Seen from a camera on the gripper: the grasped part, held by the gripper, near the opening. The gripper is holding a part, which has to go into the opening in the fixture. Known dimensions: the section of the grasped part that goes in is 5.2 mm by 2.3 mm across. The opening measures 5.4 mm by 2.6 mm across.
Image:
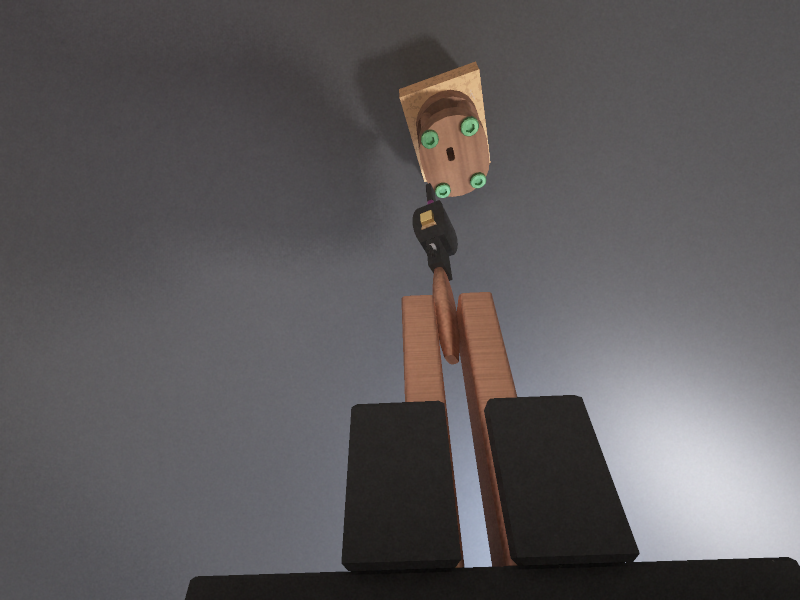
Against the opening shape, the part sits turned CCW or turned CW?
CCW
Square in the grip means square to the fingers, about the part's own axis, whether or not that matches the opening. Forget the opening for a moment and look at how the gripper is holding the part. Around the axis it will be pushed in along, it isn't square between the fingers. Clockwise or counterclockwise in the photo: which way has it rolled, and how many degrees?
counterclockwise, 23 degrees
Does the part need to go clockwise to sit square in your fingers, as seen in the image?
Yes
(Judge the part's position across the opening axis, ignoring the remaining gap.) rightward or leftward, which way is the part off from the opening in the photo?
leftward
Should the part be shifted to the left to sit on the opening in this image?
No
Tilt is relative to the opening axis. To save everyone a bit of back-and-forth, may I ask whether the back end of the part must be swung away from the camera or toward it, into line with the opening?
Toward
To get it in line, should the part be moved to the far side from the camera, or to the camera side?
To the camera side, 7.7 mm.
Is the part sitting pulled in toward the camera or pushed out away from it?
Pushed out away from the camera, 7.7 mm.
